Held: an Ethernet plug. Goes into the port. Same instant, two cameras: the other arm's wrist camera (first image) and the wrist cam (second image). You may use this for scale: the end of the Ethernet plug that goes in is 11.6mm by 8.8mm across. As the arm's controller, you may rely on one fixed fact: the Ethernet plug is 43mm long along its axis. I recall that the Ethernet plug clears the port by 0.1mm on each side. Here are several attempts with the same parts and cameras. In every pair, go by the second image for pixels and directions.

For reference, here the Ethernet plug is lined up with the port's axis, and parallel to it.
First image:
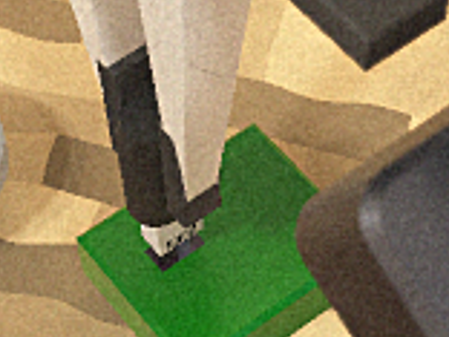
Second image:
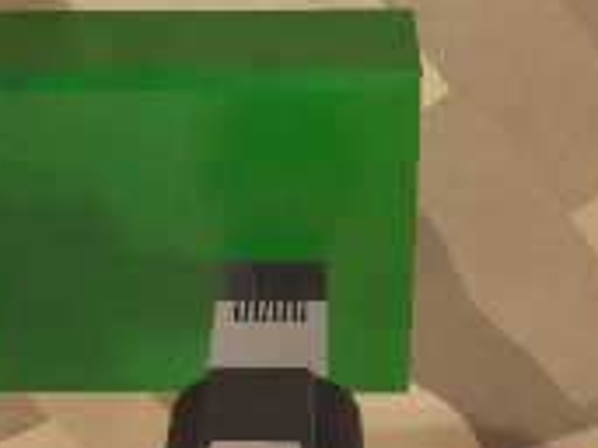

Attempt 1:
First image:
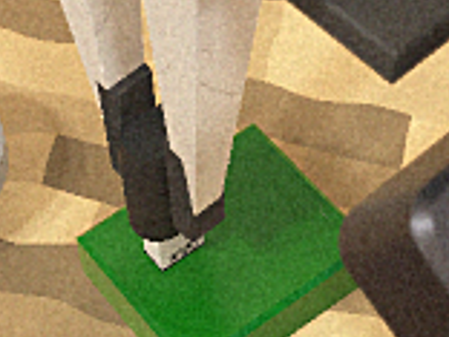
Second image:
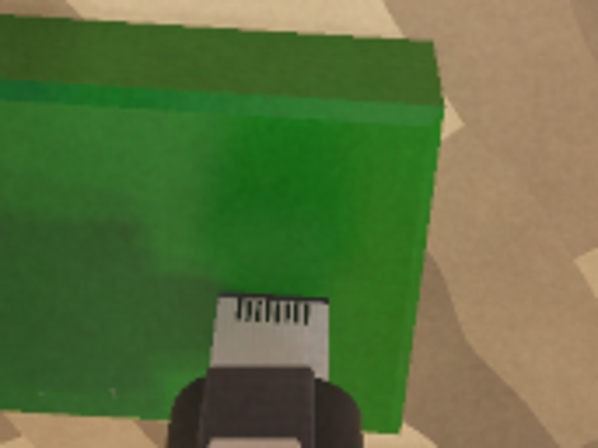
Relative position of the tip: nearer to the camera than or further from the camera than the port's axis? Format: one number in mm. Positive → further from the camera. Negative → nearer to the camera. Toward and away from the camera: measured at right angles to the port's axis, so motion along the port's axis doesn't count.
0
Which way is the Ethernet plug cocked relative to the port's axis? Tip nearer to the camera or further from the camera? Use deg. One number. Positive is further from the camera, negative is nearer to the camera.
0
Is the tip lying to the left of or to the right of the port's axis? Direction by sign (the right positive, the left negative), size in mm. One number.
0
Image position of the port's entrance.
[272, 320]

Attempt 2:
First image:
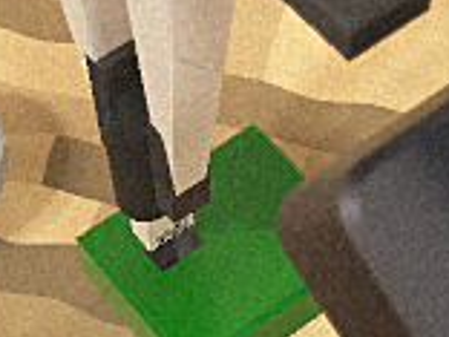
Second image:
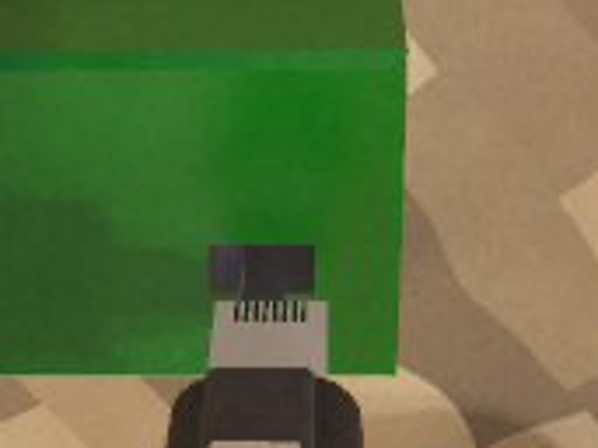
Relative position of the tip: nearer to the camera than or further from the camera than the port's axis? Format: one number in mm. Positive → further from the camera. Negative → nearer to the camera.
1
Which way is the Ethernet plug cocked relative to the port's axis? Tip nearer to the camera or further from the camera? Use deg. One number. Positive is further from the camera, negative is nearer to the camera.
0
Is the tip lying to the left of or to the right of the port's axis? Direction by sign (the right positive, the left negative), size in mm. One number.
2
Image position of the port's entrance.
[261, 269]

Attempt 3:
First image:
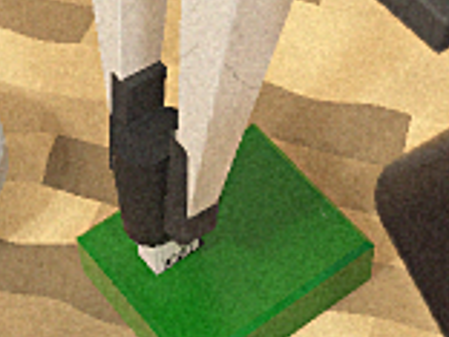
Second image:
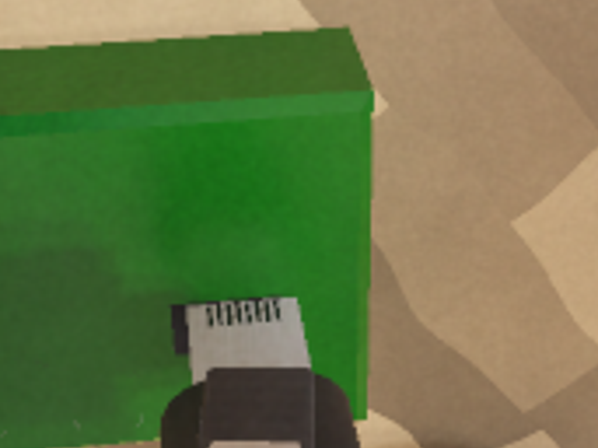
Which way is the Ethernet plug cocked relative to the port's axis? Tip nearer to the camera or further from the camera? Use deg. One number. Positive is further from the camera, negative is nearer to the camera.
0
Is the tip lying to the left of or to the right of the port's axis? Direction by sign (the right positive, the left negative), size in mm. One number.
2
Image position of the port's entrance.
[227, 325]

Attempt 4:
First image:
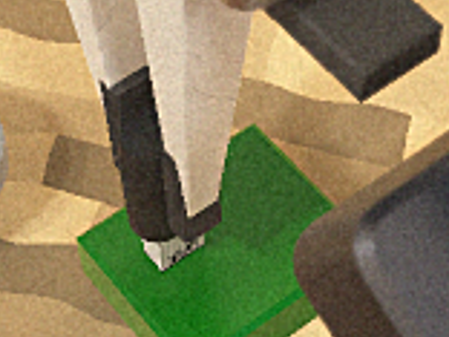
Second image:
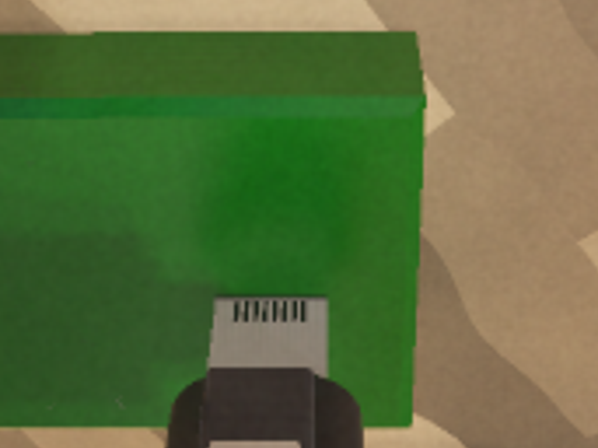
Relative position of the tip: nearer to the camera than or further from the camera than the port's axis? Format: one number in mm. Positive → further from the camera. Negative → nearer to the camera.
0
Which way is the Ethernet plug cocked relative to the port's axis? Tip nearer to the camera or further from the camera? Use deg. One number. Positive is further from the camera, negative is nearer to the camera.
0
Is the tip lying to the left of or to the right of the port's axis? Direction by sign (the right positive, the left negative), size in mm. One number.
0
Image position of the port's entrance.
[271, 321]

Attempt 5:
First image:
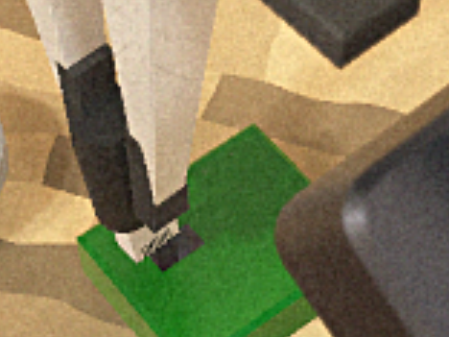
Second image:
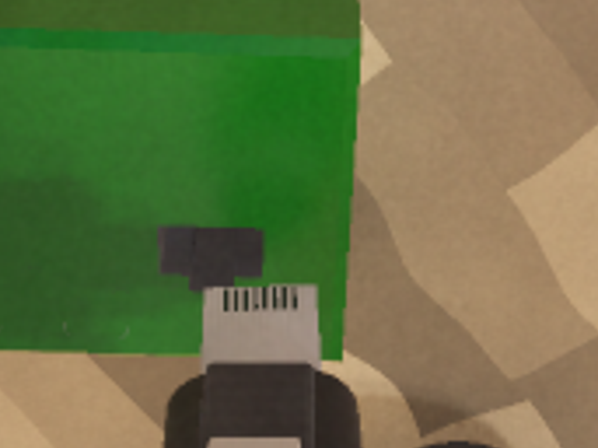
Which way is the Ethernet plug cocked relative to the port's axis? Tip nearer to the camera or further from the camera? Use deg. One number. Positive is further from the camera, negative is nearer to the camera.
-3
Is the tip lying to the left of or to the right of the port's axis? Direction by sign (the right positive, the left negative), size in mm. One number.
6
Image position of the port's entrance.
[210, 252]
